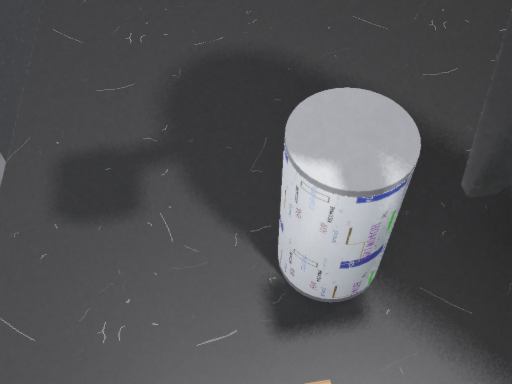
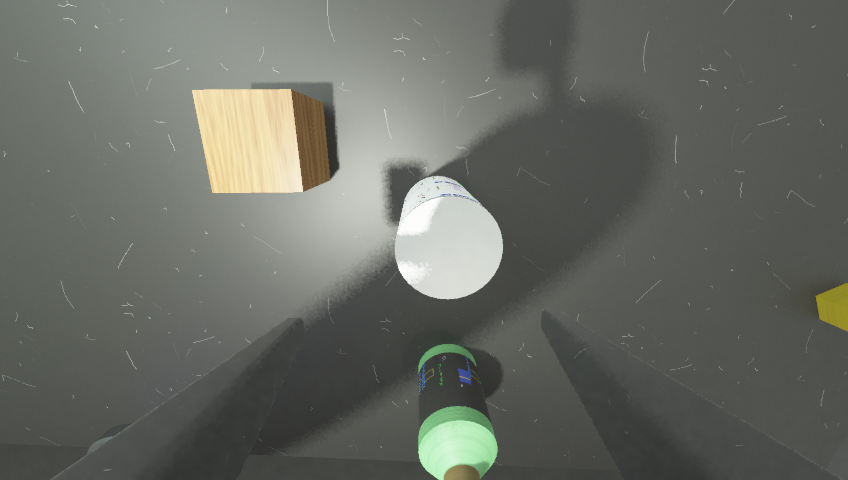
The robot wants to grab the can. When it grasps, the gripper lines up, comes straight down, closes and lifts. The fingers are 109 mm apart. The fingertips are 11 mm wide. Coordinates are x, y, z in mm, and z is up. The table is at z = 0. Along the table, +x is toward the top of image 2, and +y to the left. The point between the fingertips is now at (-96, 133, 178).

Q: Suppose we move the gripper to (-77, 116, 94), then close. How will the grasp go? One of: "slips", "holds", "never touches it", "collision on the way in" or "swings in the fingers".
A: holds

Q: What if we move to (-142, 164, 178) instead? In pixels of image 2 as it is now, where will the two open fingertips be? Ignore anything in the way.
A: (250, 408) and (470, 400)

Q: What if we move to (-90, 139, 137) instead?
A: (315, 279) and (505, 273)

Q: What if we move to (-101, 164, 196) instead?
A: (212, 363) and (481, 354)

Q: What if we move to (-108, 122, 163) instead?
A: (337, 331) and (550, 324)

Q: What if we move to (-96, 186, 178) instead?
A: (187, 328) and (427, 320)

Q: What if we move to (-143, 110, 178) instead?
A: (361, 408) and (578, 400)

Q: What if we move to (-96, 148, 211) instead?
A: (230, 378) and (534, 367)

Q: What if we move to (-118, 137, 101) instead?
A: (338, 294) and (492, 289)
